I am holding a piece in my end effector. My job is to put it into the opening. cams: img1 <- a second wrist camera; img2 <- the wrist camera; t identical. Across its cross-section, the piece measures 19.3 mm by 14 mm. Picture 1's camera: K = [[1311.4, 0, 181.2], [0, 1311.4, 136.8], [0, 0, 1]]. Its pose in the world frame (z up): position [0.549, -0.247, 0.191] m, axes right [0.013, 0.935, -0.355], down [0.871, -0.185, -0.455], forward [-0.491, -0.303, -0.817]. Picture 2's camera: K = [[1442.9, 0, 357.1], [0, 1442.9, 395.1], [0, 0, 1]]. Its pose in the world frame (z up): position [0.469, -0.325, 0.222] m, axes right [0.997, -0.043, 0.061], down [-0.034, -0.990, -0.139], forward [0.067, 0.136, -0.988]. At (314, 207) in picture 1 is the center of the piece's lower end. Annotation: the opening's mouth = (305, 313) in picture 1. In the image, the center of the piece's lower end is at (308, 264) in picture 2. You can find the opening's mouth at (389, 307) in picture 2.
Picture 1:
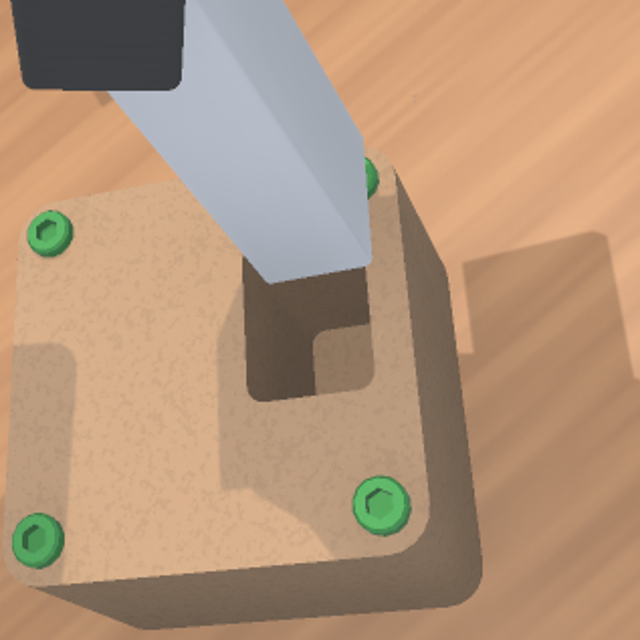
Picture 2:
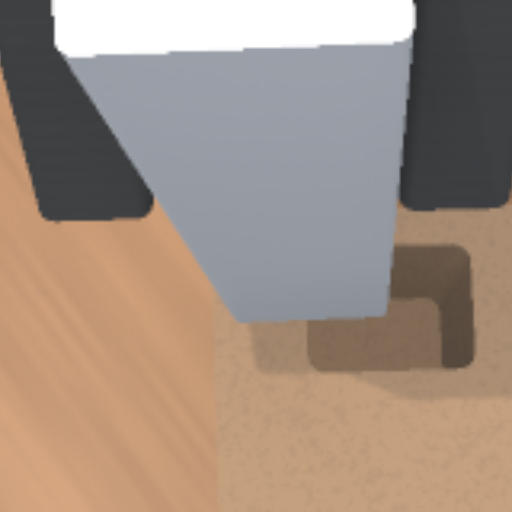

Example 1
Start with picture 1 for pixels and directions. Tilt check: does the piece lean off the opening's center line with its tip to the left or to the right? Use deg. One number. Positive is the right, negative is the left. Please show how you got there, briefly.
Tip at (314, 207)
30 mm back along its center line: (225, 79)
If it were straight, that would be at (238, 93)
The difference has a component of 13.3 px to the left
At about 8.87 px/mm, that's 13.3 / 8.87 = 1.5 mm
Its upper end leans asin(1.5 / 30) = 3° that way, so its tip points to the right
=> 3
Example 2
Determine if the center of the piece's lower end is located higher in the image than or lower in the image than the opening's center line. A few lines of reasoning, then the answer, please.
Tip at (314, 207), opening at (305, 313)
Gap along the axis ≈ 8.3 mm
Pushed straight in, it lands at (331, 232)
Its miss has a component of 76.6 px toward the top of the picture
Scale that way ≈ 7.09 px/mm
Offset = 76.6 / 7.09 = 10.8 mm
=> higher
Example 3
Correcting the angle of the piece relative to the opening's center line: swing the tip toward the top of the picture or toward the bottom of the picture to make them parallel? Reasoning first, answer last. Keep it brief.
Tip at (314, 207)
30 mm back along its center line: (225, 79)
If it were straight, that would be at (238, 93)
The difference has a component of 16.4 px toward the top of the picture
At about 7.86 px/mm, that's 16.4 / 7.86 = 2.1 mm
Its upper end leans asin(2.1 / 30) = 4° that way, so its tip points toward the bottom of the picture
=> up
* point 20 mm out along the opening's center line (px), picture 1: (258, 254)
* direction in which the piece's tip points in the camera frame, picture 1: [0.40, 0.50, 0.76]
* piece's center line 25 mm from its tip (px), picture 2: (298, 223)
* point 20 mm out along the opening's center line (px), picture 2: (404, 274)
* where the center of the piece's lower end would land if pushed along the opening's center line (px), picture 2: (306, 278)
